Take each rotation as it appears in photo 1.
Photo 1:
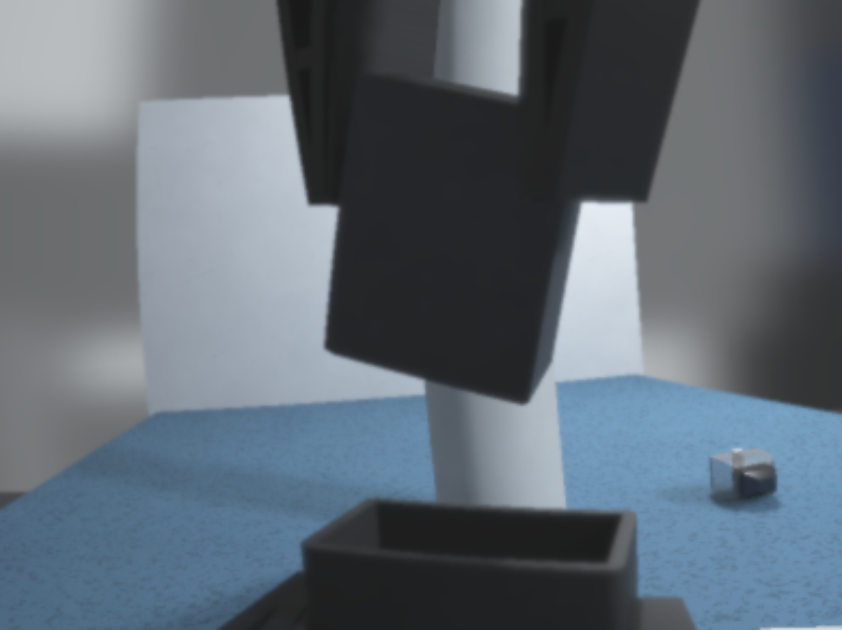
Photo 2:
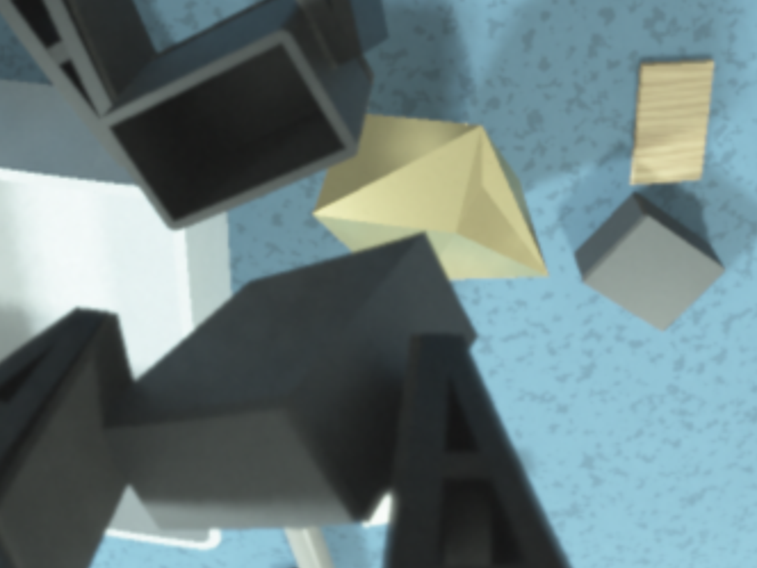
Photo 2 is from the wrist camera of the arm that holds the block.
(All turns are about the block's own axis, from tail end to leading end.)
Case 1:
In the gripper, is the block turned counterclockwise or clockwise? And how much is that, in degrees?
25.3 degrees counterclockwise
